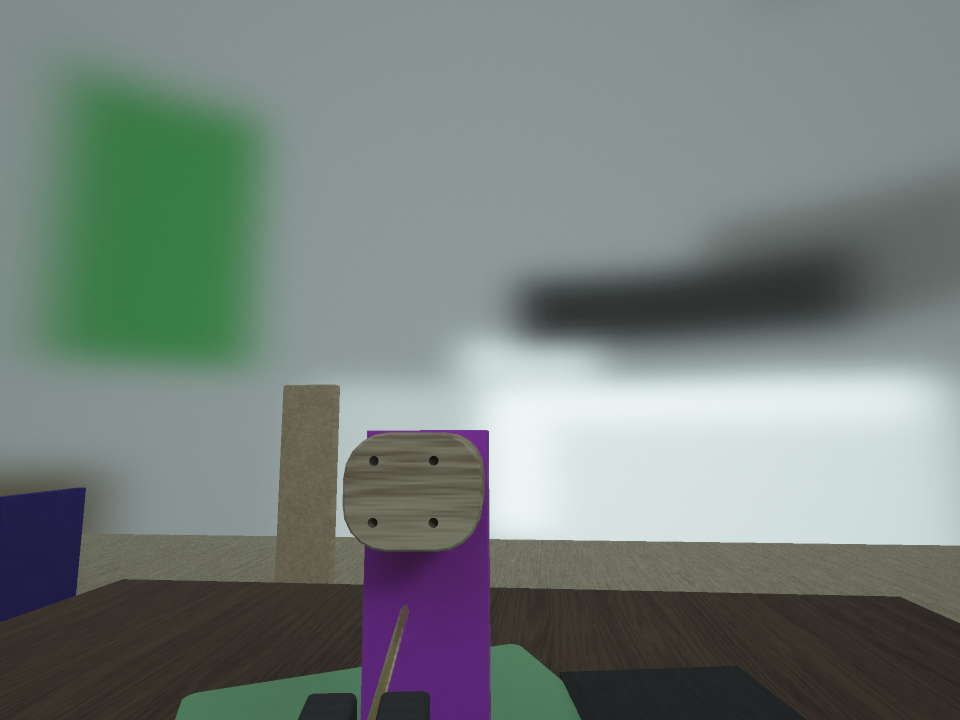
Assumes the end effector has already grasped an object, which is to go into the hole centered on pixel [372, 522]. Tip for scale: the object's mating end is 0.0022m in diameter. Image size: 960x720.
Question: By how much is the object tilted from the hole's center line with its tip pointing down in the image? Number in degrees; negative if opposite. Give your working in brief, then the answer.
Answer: Tip at [406, 604]
30 mm back along its center line: [385, 679]
If it were straight, that would be at [381, 652]
The difference has a component of 27.8 px down in the image
At about 5.44 px/mm, that's 27.8 / 5.44 = 5.1 mm
Its back end leans asin(5.1 / 30) = 10° that way, so its tip points up in the image
Answer: -10
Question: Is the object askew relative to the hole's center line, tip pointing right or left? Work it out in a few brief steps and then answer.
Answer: Tip at [406, 604]
30 mm back along its center line: [385, 679]
If it were straight, that would be at [381, 652]
The difference has a component of 4.0 px right
At about 5.07 px/mm, that's 4.0 / 5.07 = 0.8 mm
Its back end leans asin(0.8 / 30) = 2° that way, so its tip points left
Answer: Left
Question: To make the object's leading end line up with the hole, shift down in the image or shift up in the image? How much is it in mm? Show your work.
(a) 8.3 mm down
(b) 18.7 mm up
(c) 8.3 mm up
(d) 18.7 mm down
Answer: Tip at [406, 604], hole at [372, 522]
Gap along the axis ≈ 8.0 mm
Pushed straight in, it lands at [411, 595]
Its miss has a component of 72.2 px down in the image
Scale that way ≈ 3.87 px/mm
Offset = 72.2 / 3.87 = 18.7 mm
Answer: b
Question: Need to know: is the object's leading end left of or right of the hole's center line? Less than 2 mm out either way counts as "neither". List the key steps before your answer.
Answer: Tip at [406, 604], hole at [372, 522]
Gap along the axis ≈ 8.0 mm
Pushed straight in, it lands at [411, 595]
Its miss has a component of 40.4 px right
Scale that way ≈ 3.7 px/mm
Offset = 40.4 / 3.7 = 10.9 mm
Answer: Right
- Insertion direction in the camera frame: [0.03, 0.14, 0.99]
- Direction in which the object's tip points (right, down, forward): [0.00, -0.03, 1.00]
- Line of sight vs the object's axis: 27°
